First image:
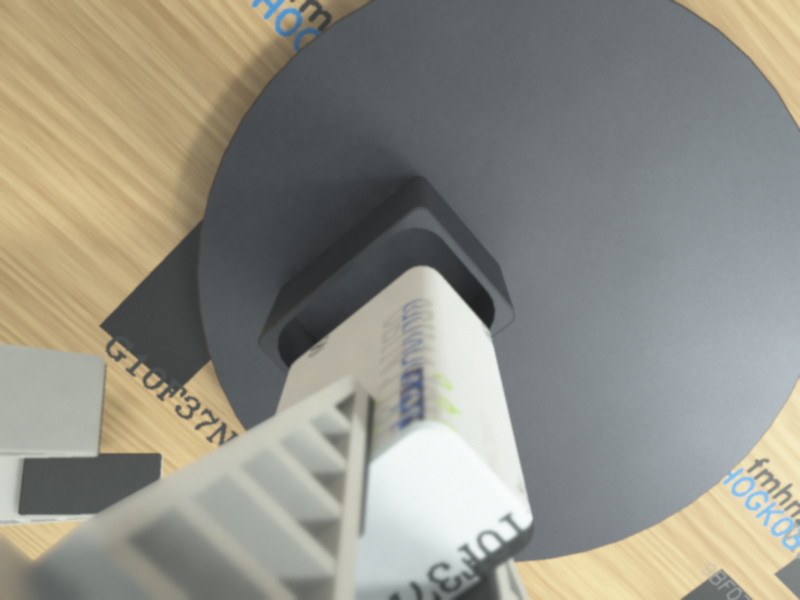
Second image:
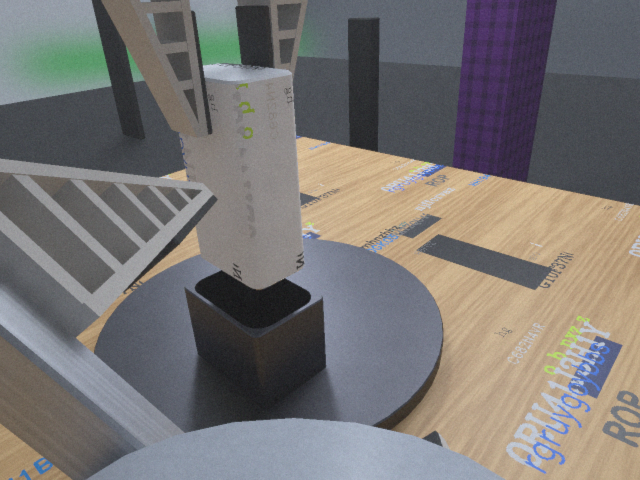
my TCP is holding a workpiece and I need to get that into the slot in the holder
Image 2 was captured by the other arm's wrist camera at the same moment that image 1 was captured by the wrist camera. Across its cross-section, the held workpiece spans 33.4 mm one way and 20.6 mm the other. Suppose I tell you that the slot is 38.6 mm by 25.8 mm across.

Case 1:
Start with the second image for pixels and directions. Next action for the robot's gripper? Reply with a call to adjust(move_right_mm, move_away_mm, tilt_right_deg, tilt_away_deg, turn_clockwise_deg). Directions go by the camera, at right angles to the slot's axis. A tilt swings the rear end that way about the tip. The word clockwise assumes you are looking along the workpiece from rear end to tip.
adjust(-1.2, -0.8, 0, 0, 0)
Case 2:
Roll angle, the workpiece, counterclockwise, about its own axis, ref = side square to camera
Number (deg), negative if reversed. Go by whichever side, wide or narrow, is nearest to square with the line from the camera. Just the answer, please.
34
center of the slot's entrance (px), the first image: [385, 329]
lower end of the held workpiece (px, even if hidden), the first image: [389, 357]
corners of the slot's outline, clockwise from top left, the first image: [263, 342], [420, 213], [509, 316], [353, 436]
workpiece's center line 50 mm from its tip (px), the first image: [379, 514]
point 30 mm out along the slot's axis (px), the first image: [380, 398]
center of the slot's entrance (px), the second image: [251, 291]
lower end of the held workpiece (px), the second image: [251, 261]
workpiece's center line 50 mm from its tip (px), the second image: [232, 105]
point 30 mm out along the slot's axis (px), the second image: [241, 208]
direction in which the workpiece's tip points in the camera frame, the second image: [0.04, 0.89, 0.46]
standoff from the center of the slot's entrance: 11 mm
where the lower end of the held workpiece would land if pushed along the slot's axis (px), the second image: [255, 289]
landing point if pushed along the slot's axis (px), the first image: [390, 335]
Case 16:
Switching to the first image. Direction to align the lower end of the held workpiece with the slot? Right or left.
left
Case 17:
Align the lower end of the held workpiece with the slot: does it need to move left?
yes
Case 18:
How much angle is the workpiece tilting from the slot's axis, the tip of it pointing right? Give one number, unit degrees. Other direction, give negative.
0
